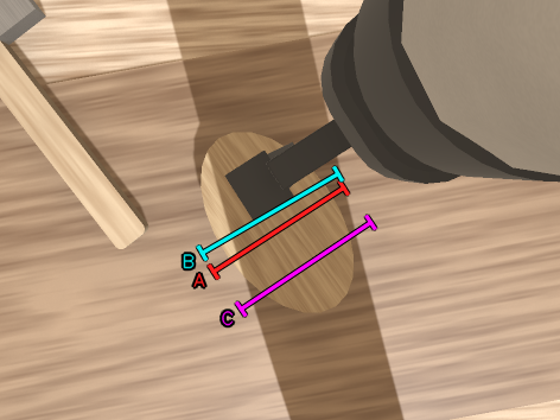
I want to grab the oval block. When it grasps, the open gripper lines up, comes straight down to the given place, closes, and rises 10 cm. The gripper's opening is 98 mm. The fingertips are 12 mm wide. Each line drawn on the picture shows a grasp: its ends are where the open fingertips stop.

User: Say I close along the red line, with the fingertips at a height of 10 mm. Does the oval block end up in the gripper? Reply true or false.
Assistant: true
